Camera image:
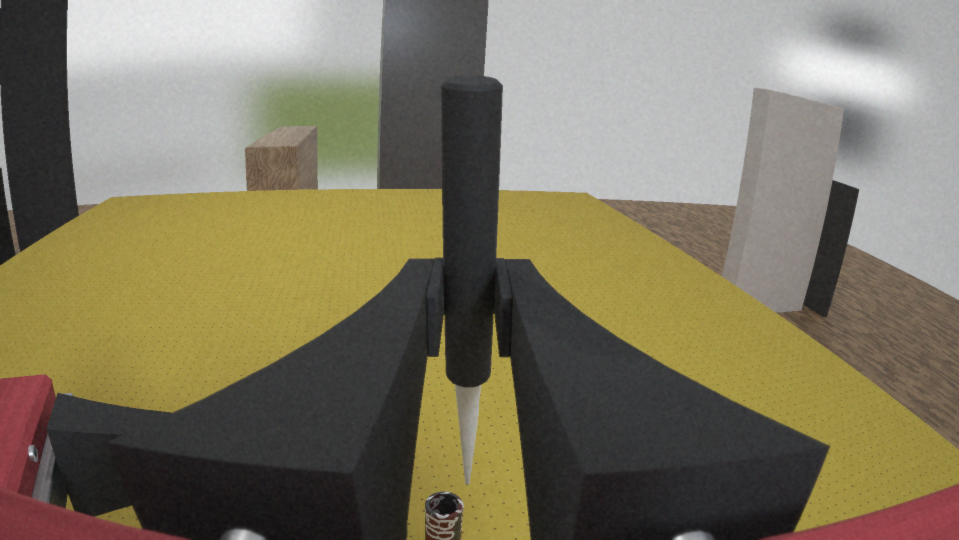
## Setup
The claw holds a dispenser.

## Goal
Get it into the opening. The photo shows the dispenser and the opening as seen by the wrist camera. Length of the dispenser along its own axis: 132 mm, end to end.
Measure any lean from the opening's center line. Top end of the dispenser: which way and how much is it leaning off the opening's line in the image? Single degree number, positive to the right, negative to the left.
-2°

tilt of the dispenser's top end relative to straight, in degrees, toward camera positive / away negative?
+11°

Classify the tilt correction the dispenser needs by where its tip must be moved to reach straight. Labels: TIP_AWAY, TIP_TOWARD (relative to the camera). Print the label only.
TIP_TOWARD

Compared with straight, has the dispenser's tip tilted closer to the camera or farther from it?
Farther from the camera.

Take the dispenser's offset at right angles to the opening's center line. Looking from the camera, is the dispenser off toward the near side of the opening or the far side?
Far side

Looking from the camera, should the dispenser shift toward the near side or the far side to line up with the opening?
Near side

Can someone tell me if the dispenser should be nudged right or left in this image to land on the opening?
It should be nudged left.

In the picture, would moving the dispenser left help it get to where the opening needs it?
Yes
